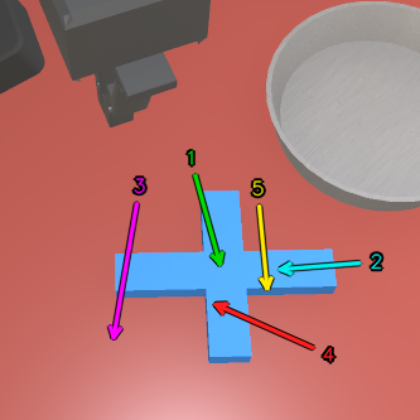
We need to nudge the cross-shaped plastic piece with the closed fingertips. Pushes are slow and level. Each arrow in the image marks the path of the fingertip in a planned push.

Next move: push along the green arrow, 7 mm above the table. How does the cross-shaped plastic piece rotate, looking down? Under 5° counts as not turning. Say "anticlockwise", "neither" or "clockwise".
neither
